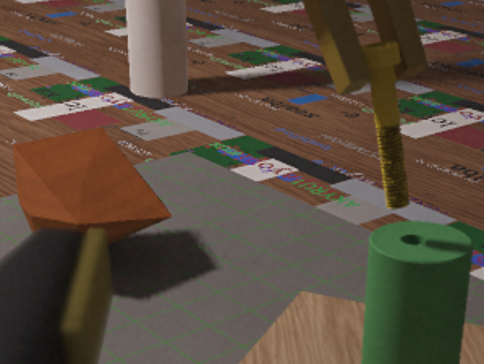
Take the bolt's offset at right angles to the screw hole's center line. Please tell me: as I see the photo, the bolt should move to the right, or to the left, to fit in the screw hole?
To the right
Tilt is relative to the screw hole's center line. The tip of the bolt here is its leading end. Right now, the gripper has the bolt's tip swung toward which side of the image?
Right
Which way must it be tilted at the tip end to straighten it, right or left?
left
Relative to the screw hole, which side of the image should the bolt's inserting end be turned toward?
Left
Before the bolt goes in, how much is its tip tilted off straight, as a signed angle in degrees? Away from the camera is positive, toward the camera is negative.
-4°
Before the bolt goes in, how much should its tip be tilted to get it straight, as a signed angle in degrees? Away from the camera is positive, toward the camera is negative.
+4°
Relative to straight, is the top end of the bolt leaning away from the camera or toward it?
It leans 4 degrees away from the camera.
